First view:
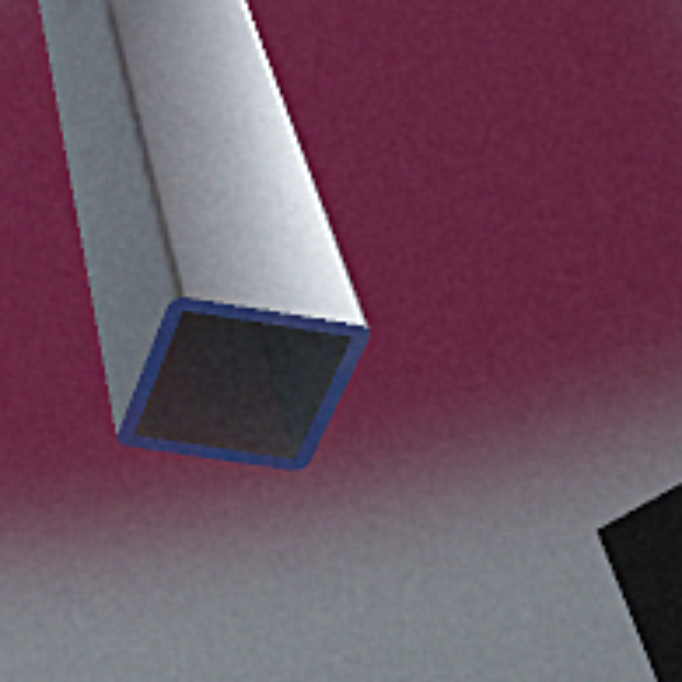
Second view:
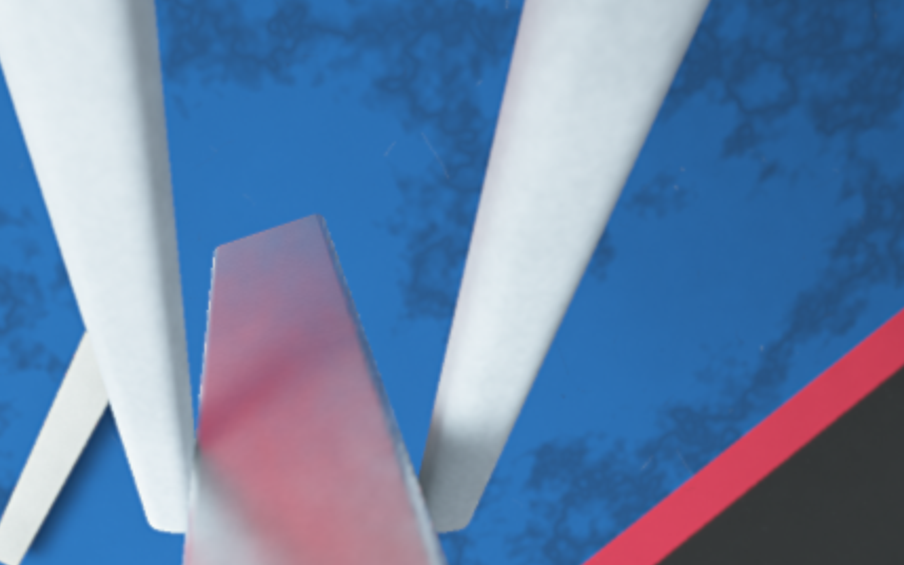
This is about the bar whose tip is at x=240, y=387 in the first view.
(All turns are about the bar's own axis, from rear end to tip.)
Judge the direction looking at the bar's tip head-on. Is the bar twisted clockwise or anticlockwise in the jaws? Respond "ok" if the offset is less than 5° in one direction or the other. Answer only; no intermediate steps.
Clockwise

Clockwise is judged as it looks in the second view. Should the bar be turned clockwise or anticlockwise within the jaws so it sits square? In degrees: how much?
Clockwise, 18°

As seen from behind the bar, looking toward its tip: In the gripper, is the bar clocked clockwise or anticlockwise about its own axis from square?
Anticlockwise

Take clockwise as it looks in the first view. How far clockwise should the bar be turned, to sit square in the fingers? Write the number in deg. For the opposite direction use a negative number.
-18
